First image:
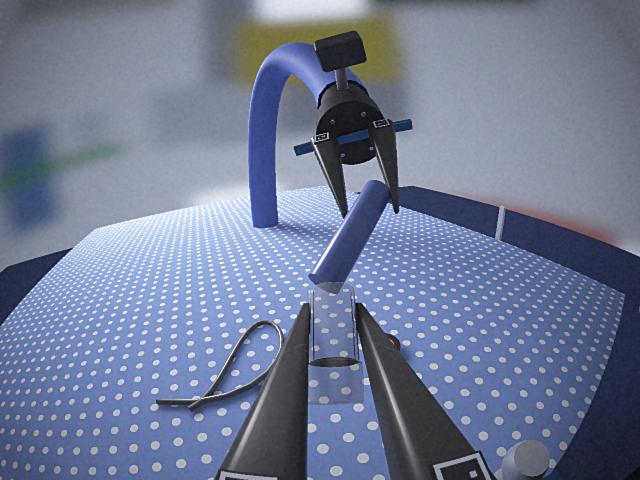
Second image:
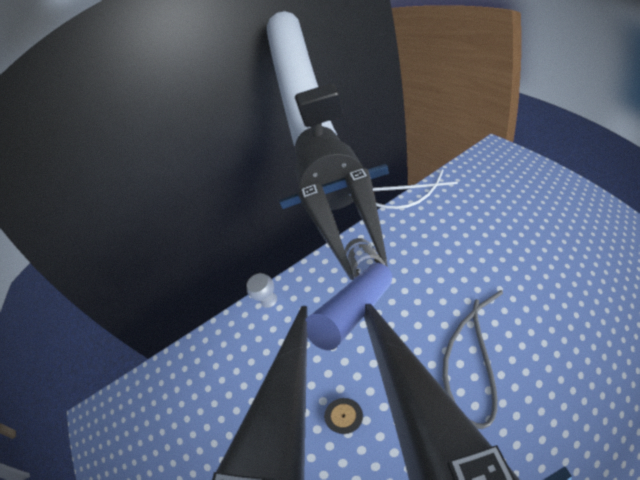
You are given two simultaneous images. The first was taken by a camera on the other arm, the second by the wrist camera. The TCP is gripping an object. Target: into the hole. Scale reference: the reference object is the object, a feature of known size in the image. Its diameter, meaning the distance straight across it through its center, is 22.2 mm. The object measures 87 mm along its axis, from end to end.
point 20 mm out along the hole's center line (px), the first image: (330, 263)

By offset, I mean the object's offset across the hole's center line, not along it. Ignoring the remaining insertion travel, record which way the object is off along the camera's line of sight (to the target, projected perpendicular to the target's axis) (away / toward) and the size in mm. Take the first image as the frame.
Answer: Away, 3.4 mm

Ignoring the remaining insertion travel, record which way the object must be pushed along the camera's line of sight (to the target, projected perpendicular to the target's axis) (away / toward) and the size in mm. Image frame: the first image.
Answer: Toward, 3.4 mm
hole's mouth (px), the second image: (369, 271)
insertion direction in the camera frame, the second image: [0.01, -0.21, 0.98]
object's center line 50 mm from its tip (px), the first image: (358, 225)
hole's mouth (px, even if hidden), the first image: (332, 291)
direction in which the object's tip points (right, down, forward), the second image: [0.53, -0.23, 0.82]
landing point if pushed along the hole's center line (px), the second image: (376, 273)
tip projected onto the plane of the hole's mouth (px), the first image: (323, 294)

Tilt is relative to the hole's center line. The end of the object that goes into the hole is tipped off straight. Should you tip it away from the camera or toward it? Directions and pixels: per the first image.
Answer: toward

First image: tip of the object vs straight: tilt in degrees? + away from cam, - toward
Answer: +6°

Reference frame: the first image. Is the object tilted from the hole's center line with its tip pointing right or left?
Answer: left

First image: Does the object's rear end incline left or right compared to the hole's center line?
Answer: right
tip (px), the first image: (323, 284)
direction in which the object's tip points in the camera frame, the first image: [-0.50, 0.76, -0.41]
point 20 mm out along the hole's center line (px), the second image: (374, 279)
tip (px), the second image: (378, 276)
